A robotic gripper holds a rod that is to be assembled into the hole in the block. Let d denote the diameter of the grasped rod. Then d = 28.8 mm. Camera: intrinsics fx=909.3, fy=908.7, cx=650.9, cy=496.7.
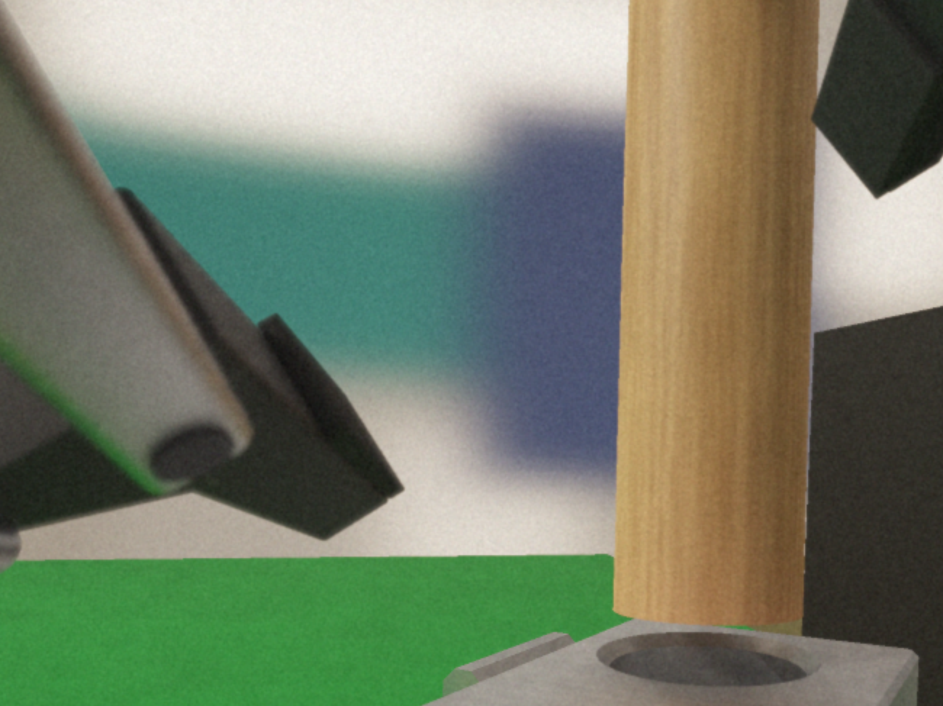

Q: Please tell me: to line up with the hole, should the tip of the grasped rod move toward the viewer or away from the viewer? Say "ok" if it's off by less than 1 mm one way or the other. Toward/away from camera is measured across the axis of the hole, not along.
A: Toward
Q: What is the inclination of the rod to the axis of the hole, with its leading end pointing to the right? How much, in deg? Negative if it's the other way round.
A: 0
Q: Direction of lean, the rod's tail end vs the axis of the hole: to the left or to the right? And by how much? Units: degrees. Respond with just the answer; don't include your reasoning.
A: 0°
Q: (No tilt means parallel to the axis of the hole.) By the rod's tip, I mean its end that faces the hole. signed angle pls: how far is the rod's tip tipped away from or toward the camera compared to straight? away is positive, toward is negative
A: -3°
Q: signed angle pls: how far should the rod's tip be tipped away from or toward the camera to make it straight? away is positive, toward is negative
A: +3°
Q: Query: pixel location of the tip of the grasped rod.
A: x=707, y=611
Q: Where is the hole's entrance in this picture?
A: x=707, y=655
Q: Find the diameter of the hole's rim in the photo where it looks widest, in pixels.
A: 197 px
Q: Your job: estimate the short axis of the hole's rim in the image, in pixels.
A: 47 px
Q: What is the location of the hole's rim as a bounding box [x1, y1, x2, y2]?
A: [609, 634, 806, 682]
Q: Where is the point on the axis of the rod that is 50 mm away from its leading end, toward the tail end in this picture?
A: x=716, y=283
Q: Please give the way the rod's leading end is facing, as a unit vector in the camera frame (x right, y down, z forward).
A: [-0.03, 1.00, 0.01]
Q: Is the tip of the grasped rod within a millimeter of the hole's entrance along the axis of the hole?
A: No
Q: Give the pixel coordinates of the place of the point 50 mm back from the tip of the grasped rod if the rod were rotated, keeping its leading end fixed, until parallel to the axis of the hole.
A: x=718, y=280
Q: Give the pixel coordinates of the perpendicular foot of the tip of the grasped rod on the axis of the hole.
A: x=709, y=614
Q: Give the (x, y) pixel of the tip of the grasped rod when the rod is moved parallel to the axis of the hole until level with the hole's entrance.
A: x=706, y=652
